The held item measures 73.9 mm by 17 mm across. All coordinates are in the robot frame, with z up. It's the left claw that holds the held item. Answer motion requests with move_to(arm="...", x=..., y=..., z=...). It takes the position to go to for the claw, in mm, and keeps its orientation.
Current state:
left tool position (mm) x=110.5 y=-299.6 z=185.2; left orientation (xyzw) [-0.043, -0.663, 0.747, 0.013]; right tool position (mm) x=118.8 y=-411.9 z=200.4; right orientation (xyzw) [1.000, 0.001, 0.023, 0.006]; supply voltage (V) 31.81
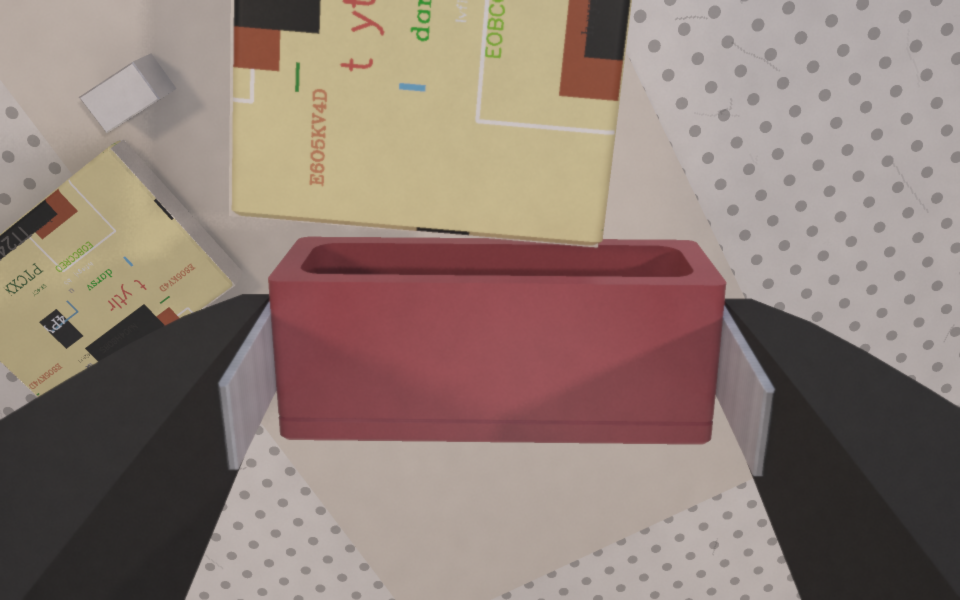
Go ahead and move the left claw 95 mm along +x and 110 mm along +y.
move_to(arm="left", x=205.5, y=-189.6, z=185.2)
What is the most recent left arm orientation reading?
[-0.043, -0.663, 0.747, 0.013]
